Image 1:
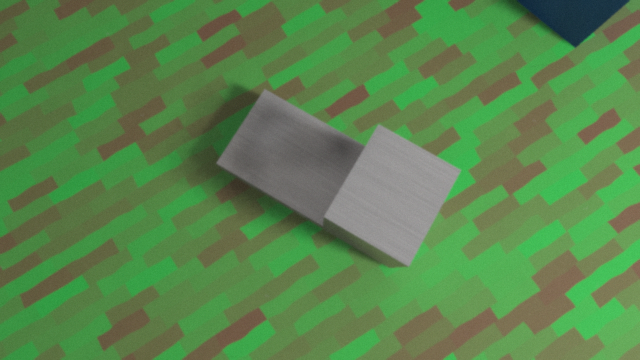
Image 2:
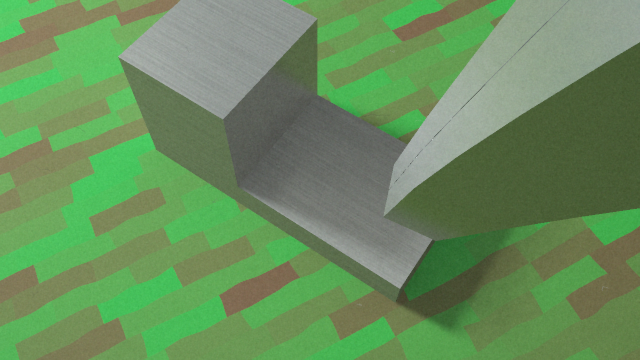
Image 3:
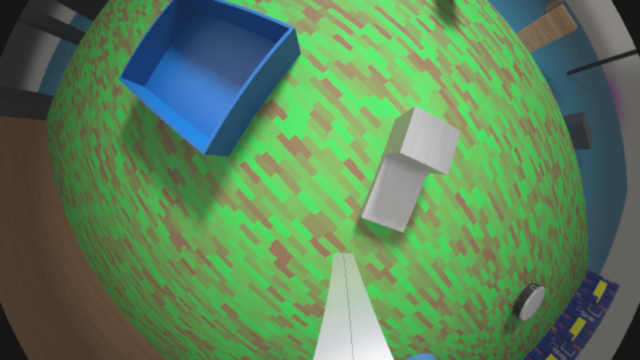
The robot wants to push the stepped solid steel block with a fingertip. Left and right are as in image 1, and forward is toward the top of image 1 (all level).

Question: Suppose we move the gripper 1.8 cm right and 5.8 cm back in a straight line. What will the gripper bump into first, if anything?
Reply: Nothing
